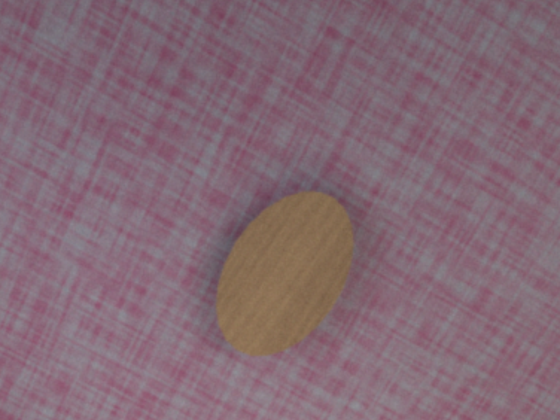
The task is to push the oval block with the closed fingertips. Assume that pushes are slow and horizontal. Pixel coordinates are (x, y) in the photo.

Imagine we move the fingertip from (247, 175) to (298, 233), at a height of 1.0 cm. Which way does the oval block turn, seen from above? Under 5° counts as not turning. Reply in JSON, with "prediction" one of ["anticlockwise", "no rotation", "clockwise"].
{"prediction": "clockwise"}
